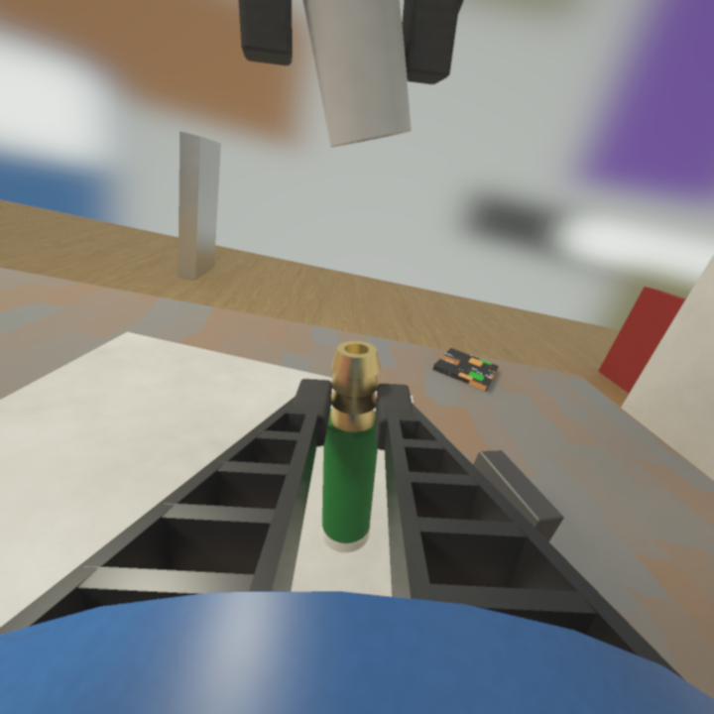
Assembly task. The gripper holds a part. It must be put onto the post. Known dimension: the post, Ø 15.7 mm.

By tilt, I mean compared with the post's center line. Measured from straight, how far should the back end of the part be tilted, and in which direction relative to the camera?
3.6°, away from the camera
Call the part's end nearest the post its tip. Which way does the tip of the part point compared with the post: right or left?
Right
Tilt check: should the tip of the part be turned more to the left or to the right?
left
